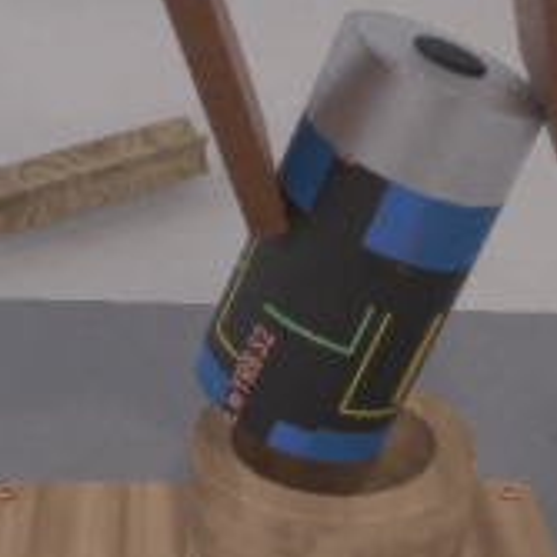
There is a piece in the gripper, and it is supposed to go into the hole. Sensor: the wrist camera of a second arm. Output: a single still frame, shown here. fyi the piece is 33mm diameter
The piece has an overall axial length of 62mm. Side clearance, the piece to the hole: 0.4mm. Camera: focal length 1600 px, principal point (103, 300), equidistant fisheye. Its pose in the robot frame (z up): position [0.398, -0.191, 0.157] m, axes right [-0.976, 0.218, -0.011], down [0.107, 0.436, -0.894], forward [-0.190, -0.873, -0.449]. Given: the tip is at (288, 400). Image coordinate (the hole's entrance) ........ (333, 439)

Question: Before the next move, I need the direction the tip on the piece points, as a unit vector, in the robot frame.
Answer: [0.33, -0.10, -0.94]
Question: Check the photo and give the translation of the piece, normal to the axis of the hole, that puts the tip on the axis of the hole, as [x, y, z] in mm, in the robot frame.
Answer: [-7.8, 1.0, 0.0]
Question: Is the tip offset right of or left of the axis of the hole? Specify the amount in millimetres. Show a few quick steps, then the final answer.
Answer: Tip at (288, 400), hole at (333, 439)
Gap along the axis ≈ 7.8 mm
Pushed straight in, it lands at (286, 442)
Its miss has a component of 46.9 px left
Scale that way ≈ 6.16 px/mm
Offset = 46.9 / 6.16 = 7.6 mm
Final answer: 7.6 mm left
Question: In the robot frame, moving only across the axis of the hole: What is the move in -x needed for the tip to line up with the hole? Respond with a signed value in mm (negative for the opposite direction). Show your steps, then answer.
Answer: Move right ≈ 7.6 mm, along [-0.93, 0.36, 0.00]
Move away from the camera ≈ 1.8 mm, along [-0.36, -0.93, 0.00]
x: 7.6 × -0.93 + 1.8 × -0.36 = -7.7 mm
Final answer: +7.7
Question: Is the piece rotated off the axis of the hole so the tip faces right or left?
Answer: Left
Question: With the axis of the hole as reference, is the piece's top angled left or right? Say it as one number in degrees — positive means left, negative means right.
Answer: -20
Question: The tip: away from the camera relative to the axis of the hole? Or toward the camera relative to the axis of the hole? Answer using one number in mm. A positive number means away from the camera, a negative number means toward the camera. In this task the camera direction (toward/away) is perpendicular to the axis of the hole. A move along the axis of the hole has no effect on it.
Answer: -1.8
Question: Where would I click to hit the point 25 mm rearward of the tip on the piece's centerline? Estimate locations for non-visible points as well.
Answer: (351, 268)
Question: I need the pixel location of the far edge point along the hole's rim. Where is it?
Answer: (335, 387)
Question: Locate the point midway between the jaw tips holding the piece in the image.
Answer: (409, 145)
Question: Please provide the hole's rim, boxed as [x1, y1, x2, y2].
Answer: [230, 388, 436, 495]
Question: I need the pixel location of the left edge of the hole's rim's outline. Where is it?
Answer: (230, 432)
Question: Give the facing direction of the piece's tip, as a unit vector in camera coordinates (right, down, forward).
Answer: [-0.33, 0.83, 0.45]
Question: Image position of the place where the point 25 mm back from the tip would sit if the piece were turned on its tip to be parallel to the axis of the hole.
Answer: (295, 258)
